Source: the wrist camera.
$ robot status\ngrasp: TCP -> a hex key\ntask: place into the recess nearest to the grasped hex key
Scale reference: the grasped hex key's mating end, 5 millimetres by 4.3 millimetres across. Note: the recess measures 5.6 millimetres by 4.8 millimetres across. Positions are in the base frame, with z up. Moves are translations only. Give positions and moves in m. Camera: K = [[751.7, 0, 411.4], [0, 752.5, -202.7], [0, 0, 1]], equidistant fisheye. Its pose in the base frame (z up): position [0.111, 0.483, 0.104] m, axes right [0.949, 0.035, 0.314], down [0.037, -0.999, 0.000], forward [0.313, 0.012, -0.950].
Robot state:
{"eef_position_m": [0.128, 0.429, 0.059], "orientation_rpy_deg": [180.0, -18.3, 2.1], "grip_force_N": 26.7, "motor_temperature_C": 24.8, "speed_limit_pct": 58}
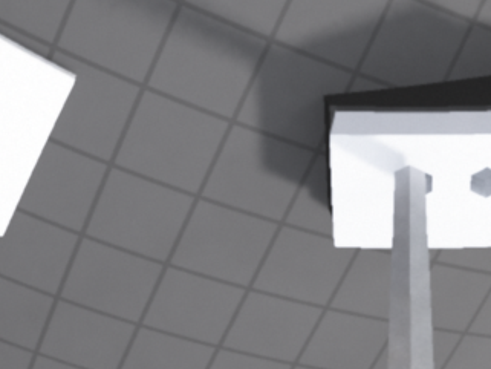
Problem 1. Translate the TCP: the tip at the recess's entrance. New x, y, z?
[0.129, 0.427, 0.058]
